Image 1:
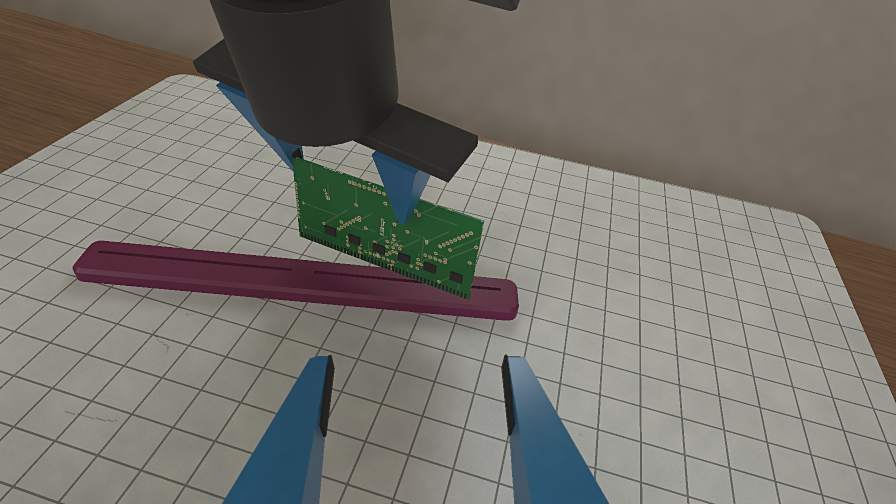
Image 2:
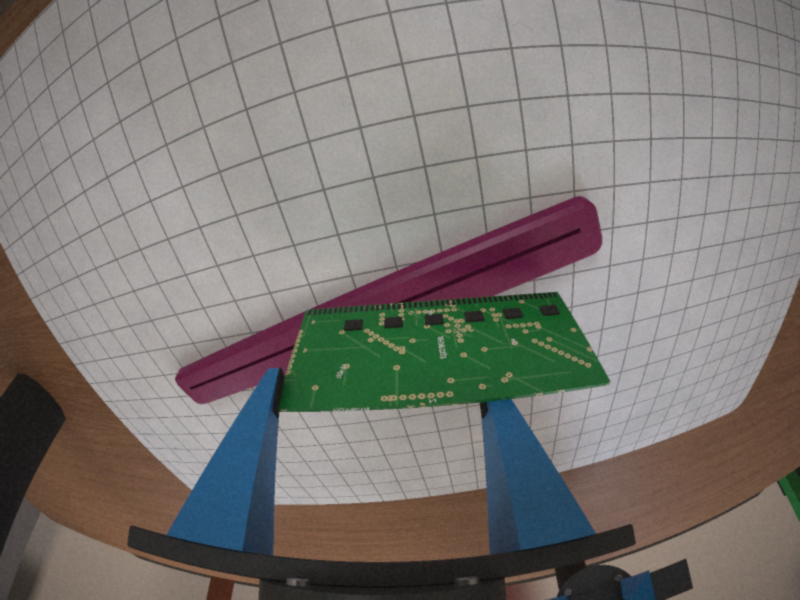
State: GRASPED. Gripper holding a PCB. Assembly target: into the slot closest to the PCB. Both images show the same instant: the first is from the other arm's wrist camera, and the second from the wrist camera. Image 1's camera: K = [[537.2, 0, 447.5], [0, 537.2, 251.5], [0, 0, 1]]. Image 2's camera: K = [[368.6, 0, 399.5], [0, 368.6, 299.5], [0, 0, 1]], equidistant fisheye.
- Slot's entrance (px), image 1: (408, 280)
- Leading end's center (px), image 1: (381, 266)
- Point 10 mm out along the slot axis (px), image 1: (409, 266)
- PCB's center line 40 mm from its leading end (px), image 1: (383, 203)
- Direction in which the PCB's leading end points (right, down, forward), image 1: [-0.10, 0.75, 0.65]
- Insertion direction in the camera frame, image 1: [-0.10, 0.75, 0.65]
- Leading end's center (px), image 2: (434, 302)
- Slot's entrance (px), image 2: (466, 276)
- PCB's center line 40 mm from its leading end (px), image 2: (445, 379)
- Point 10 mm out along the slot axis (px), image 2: (470, 290)
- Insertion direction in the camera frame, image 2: [-0.01, -0.56, 0.83]
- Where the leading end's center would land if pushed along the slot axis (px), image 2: (432, 290)
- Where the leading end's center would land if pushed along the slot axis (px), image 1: (381, 277)
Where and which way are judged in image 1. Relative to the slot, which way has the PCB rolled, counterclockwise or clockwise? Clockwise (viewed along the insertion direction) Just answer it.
Clockwise
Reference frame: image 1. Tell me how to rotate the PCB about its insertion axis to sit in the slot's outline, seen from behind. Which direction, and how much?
Counterclockwise, 21 degrees
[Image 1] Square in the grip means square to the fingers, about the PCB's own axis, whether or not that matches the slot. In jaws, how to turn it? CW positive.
+7°
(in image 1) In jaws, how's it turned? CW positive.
-7°
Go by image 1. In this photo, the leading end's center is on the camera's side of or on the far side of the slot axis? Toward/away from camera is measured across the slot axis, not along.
Far side
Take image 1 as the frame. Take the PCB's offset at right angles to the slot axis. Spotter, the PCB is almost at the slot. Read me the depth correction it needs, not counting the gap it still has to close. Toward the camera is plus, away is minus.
+1 mm
